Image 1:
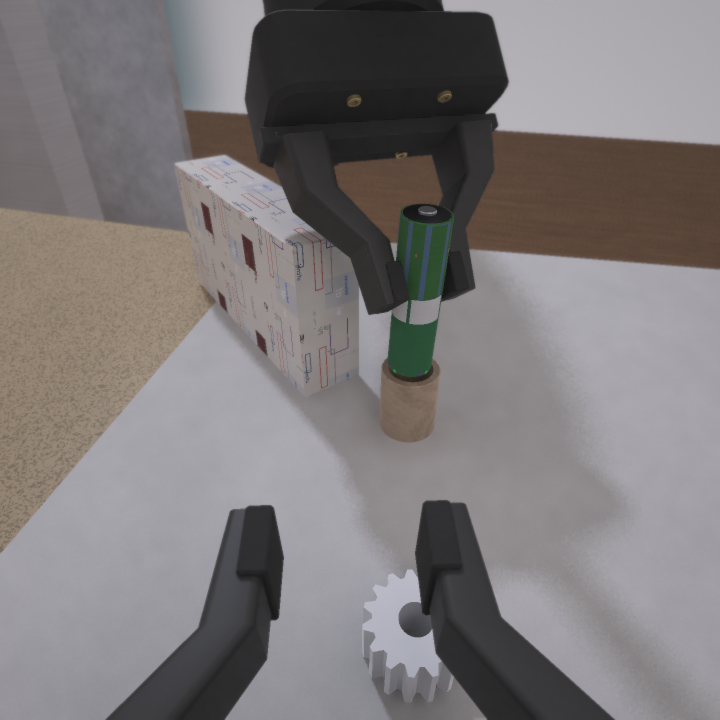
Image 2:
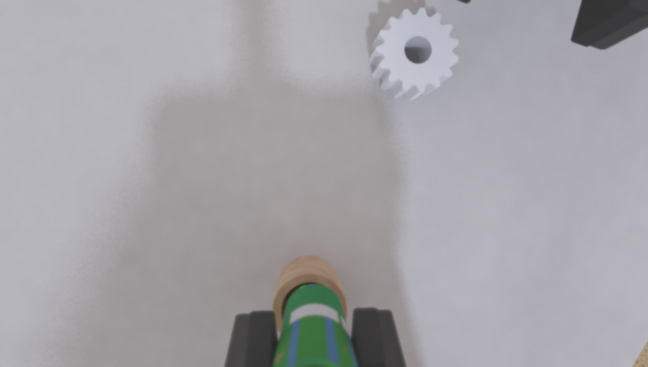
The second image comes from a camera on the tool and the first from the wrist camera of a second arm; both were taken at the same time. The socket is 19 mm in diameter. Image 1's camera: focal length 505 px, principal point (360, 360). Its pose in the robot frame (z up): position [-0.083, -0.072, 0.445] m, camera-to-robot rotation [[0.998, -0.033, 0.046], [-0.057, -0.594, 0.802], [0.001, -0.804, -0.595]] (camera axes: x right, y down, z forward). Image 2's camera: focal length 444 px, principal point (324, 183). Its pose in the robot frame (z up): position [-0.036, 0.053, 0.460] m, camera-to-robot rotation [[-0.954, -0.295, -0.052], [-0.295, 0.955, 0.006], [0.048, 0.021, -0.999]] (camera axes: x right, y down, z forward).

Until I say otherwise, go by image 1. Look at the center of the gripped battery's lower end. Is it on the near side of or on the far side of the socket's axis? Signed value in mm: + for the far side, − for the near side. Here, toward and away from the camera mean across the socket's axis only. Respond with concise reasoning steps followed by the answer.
Image 1: leading end at (409, 363), socket at (410, 368)
Image 2: leading end at (314, 312), socket at (309, 310)
Let g be the gap along the axis, d the offset away from image 1's camera, and s the offset to the right in image 1
s ≈ -0.9 mm
In image 1 it looks 1.9 mm out along the axis: 0.8 g + 0.6 d = 1.9
In image 2 it looks 0.5 mm out along the axis: 0.3 g + 0.82 d - 0.49 s = 0.5
Solving: g = 3.2 mm, d = -1.1 mm
=> -1.1

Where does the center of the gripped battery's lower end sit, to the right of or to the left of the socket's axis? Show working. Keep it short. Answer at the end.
Leading end at (409, 363), socket at (410, 368)
Gap along the axis ≈ 3.1 mm
Pushed straight in, it lands at (408, 369)
Its miss has a component of 2.1 px left
Scale that way ≈ 2.39 px/mm
Offset = 2.1 / 2.39 = 0.9 mm
=> left

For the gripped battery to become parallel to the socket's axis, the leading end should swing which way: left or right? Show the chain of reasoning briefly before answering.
Leading end at (409, 363)
50 mm back along its center line: (422, 253)
If it were straight, that would be at (417, 251)
The difference has a component of 5.1 px right
At about 2.82 px/mm, that's 5.1 / 2.82 = 1.8 mm
Its rear end leans asin(1.8 / 50) = 2° that way, so its leading end points left
=> right

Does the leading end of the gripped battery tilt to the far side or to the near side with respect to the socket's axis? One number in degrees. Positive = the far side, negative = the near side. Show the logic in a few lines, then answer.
If it were straight, the gripped battery would be seen about 53° from end-on
It's seen about 52° from end-on
Its rear end leans 53 - 52 = 1° to the near side, so its leading end points to the far side
=> +1
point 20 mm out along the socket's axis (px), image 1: (413, 328)
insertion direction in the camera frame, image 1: [0.00, 0.80, 0.60]
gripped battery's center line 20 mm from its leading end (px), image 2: (314, 331)
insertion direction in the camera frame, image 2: [-0.05, -0.02, 1.00]
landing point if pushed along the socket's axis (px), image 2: (313, 309)
